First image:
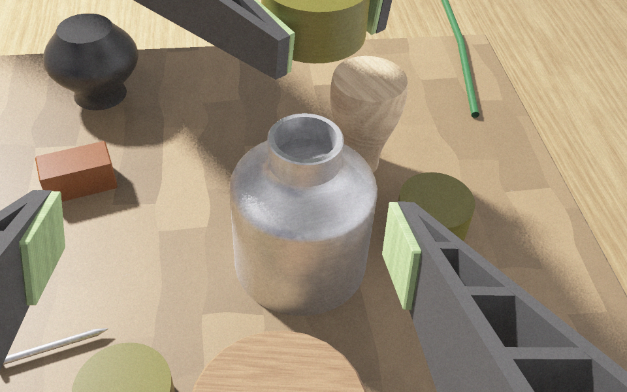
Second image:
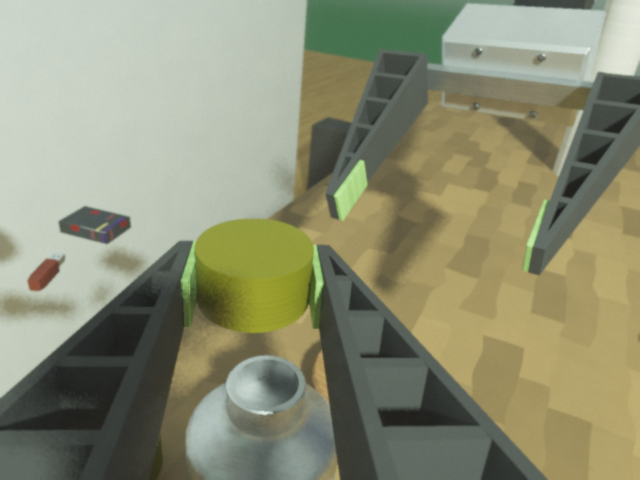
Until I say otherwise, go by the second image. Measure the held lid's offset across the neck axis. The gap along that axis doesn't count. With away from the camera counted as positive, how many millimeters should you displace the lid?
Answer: 5 mm
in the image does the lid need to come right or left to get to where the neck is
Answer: right
